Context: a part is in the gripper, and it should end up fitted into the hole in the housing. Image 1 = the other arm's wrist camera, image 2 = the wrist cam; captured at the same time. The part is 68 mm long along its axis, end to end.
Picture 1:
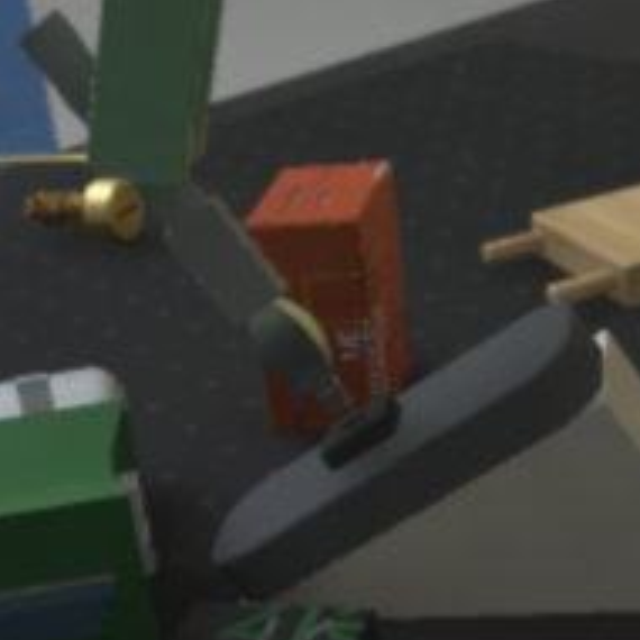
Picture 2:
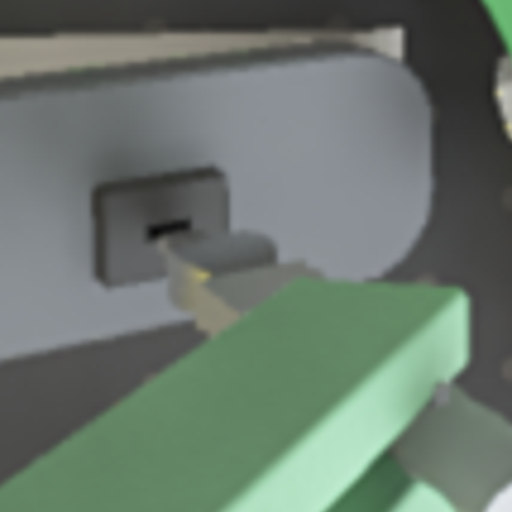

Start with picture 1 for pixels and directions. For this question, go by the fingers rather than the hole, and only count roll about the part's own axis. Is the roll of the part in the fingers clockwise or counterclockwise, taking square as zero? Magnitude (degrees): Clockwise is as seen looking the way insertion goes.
Hard to tell from this view: somewhere between 26 degrees clockwise and 4 degrees counterclockwise. A closer look or another angle would help.
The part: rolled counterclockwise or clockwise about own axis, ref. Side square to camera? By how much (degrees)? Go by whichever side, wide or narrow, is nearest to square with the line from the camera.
Can't tell exactly from this view: somewhere between 53 degrees clockwise and 9 degrees counterclockwise. A closer look or another angle would help.
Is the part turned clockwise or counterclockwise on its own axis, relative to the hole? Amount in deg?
Can't tell exactly from this view: somewhere between 27 degrees clockwise and 4 degrees counterclockwise. A closer look or another angle would help.
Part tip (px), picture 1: [342, 408]
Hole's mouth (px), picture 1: [353, 421]
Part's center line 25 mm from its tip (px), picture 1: [237, 276]
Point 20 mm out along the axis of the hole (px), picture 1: [270, 317]
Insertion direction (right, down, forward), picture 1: [0.61, 0.72, 0.33]
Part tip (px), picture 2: [176, 237]
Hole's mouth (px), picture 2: [168, 230]
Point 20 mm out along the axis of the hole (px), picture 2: [242, 285]
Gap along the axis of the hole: 2.6 mm
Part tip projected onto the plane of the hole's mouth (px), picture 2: [168, 230]
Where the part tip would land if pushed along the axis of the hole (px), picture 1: [353, 421]
